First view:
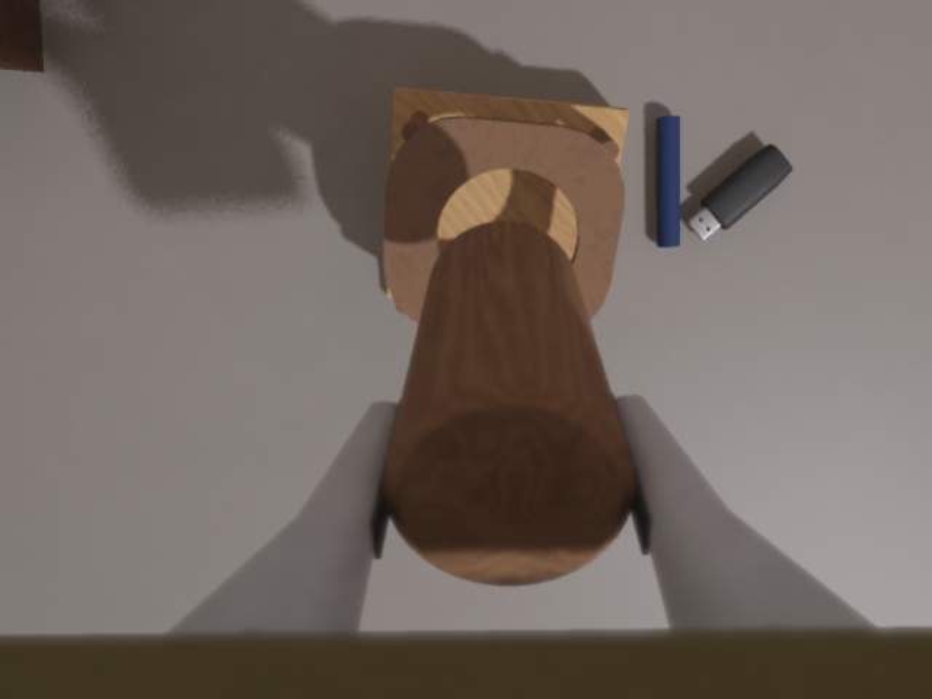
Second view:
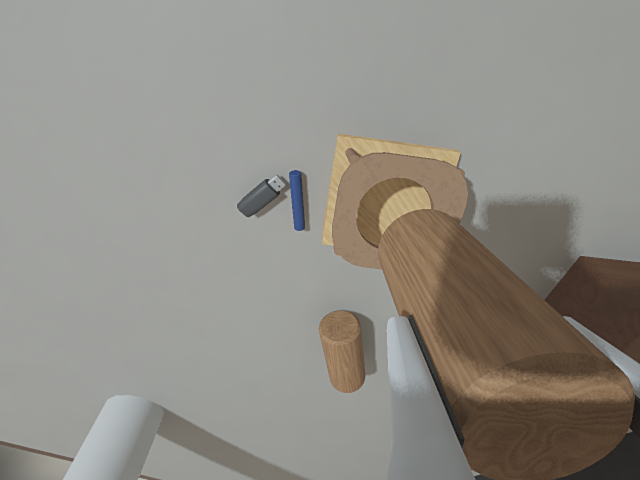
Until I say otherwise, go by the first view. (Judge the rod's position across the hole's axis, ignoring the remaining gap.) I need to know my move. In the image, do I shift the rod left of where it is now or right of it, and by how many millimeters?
Right of it, 1.6 mm
